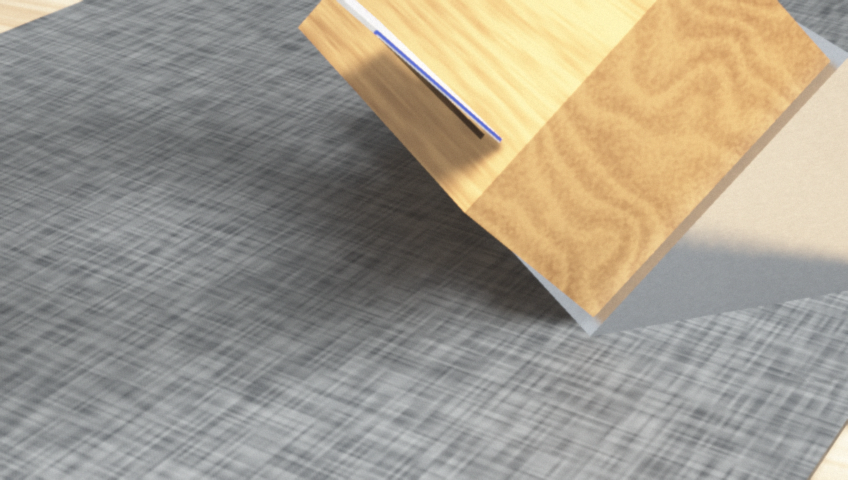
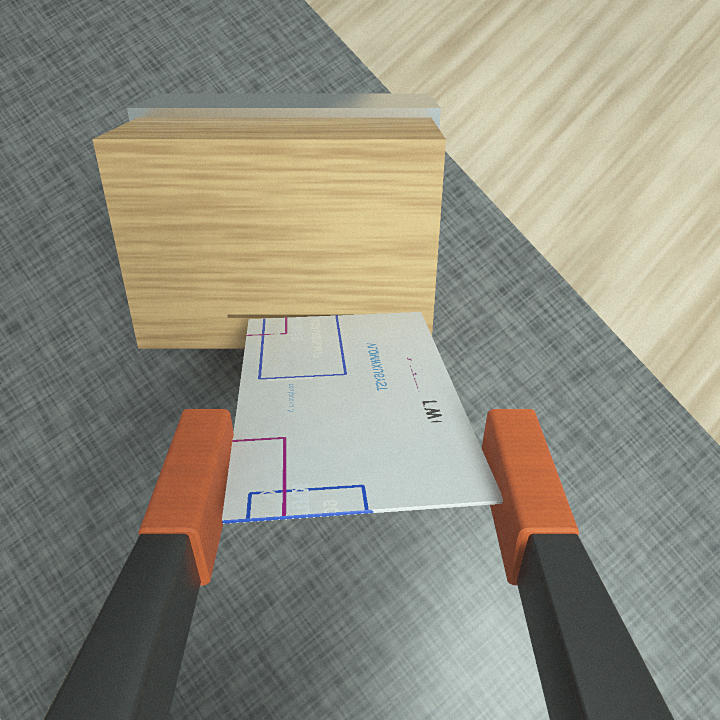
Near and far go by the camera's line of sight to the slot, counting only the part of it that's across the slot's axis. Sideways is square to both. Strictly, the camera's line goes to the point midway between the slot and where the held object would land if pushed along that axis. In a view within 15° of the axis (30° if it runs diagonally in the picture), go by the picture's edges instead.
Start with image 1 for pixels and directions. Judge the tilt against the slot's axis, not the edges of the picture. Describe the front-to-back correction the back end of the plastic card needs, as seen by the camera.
Leaning away from the camera
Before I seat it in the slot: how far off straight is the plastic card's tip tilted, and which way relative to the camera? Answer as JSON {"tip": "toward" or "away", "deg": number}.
{"tip": "away", "deg": 6}
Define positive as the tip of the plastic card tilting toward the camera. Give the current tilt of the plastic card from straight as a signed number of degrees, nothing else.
-6
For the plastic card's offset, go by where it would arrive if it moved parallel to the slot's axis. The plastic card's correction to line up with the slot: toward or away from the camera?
Away
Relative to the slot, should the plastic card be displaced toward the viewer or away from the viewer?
Away from the viewer
